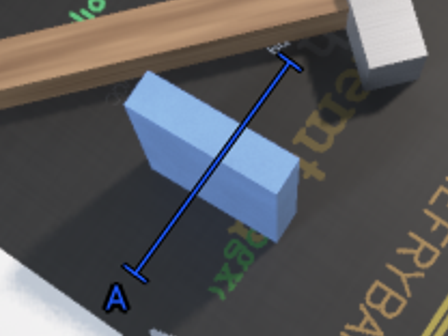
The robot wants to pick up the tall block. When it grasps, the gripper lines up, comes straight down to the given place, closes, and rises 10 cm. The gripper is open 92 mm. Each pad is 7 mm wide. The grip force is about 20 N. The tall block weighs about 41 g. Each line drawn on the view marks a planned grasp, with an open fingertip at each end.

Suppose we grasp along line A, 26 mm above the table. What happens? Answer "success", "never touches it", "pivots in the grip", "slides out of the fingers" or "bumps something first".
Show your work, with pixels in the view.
Open fingertips: (135, 273) and (289, 61)
Way in: clear.
The fingers overlap it by 38 mm from their tips.
Width at the pads: 13 mm
Once gripped, the pads press on it head-on.
Weight: about 41 g
Center of mass: (217, 164), 2 mm horizontally from the middle of where it's gripped
The pads can hold that.
Answer: success
